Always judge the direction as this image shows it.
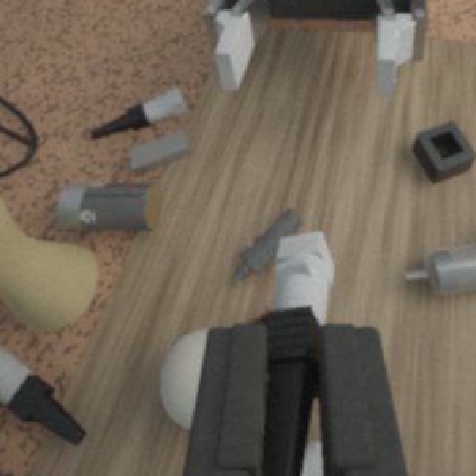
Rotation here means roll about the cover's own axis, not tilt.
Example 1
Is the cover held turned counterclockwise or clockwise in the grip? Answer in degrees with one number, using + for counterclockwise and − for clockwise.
17
